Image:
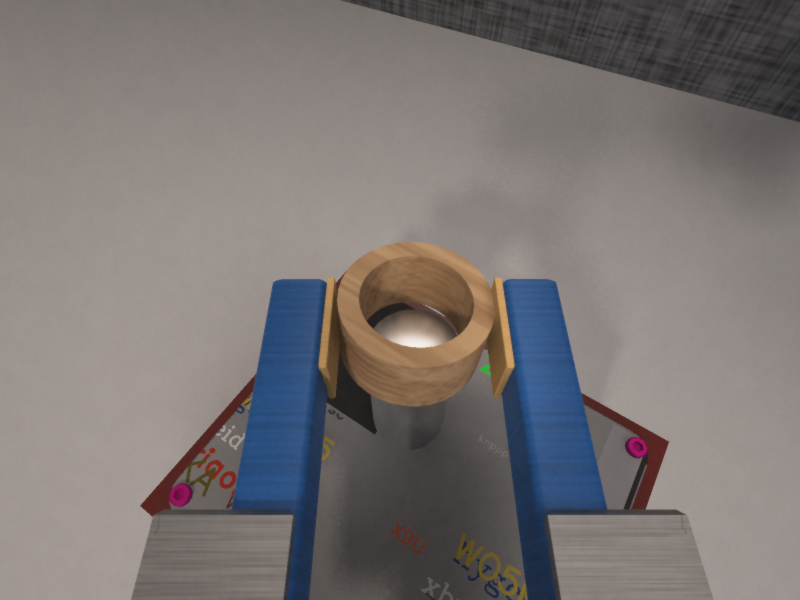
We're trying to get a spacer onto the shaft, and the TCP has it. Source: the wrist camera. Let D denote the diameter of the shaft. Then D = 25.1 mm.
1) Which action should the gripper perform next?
Swing the spacer's rear end 3 deg left and 6 deg closer to the camera, pivoting on its bottom. Shift the spacer 0.0011 m right. Then push it straight on.
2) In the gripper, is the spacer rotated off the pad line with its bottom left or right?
Left
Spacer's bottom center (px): (409,342)
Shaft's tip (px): (413,350)
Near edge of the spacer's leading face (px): (405,406)
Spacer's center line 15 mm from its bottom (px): (415,307)
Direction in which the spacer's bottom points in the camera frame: [-0.07, 0.61, 0.79]
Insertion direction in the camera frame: [-0.01, 0.53, 0.85]
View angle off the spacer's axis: 33 deg
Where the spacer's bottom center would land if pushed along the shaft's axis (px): (409,349)
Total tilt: 7 deg
